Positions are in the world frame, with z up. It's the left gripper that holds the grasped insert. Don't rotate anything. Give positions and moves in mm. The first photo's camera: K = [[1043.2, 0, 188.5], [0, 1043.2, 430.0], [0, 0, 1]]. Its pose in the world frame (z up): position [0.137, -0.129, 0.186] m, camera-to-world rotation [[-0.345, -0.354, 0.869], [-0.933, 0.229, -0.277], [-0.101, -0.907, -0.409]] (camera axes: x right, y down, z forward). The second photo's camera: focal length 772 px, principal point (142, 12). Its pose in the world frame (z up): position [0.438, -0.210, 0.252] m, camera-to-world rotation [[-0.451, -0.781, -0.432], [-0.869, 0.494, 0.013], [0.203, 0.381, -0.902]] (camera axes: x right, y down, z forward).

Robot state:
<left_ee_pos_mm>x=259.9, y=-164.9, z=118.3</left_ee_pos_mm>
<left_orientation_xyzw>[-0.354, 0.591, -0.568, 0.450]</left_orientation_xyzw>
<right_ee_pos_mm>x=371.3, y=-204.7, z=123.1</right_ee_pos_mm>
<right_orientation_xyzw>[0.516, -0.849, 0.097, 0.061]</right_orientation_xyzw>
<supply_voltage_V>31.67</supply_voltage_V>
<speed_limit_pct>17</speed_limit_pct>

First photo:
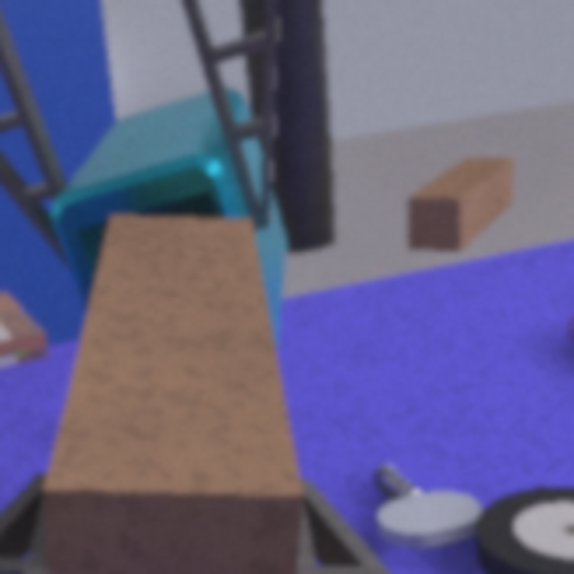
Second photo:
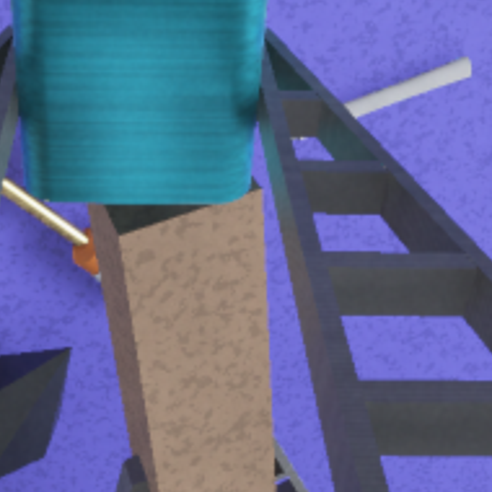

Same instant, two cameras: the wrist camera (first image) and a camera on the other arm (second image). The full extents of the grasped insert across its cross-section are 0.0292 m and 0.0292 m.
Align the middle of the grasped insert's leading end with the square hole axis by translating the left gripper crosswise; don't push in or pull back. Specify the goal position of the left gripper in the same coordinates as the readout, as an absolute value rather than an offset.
x=262.1, y=-160.8, z=117.4
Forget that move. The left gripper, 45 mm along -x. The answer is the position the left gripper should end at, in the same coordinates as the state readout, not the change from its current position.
x=214.9, y=-164.9, z=118.3
